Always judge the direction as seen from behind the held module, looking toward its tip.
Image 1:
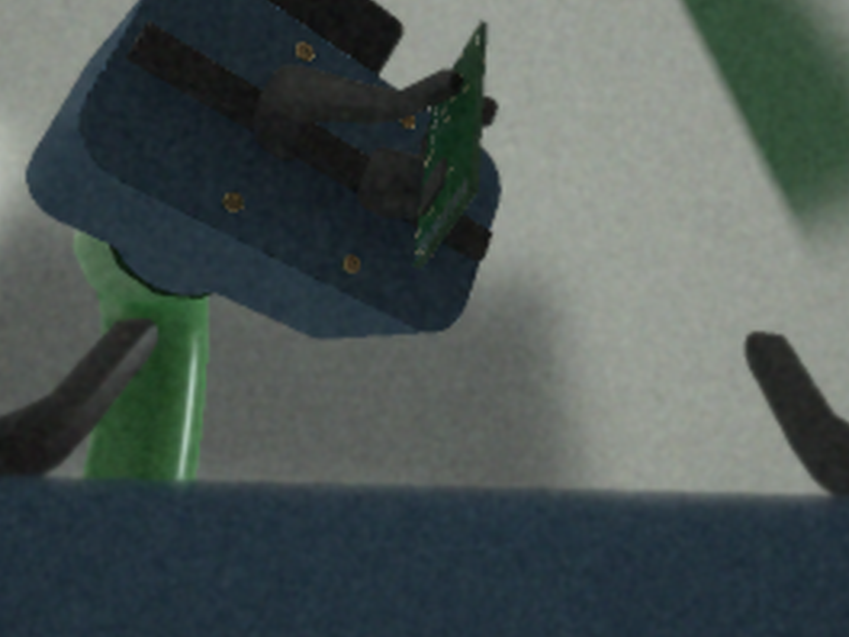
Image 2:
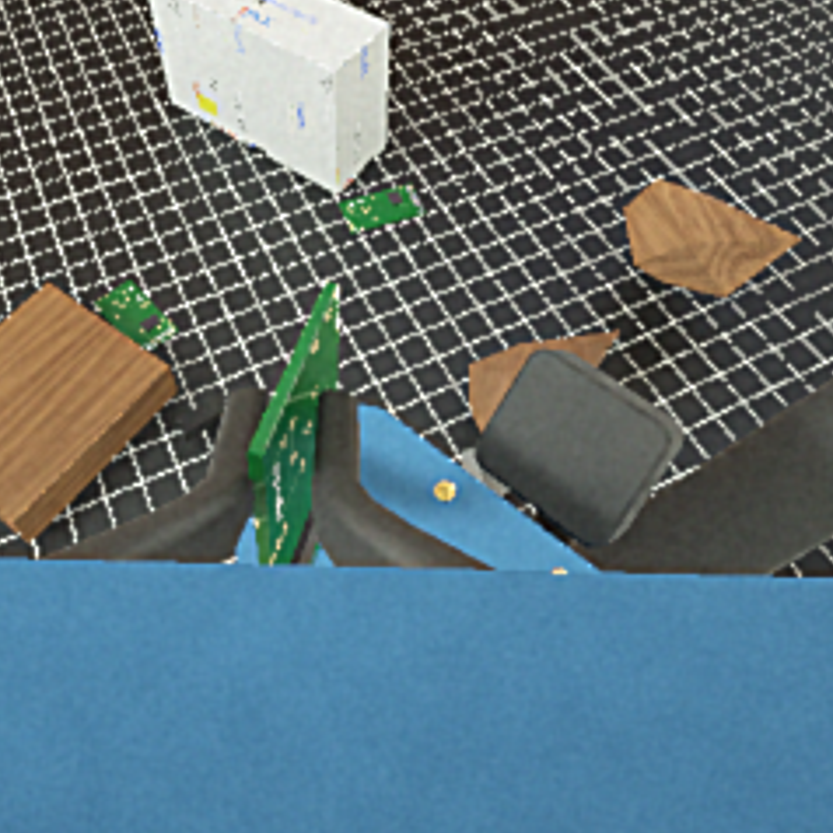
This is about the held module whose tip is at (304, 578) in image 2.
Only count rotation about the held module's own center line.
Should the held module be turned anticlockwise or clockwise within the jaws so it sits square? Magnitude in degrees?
anticlockwise, 16°
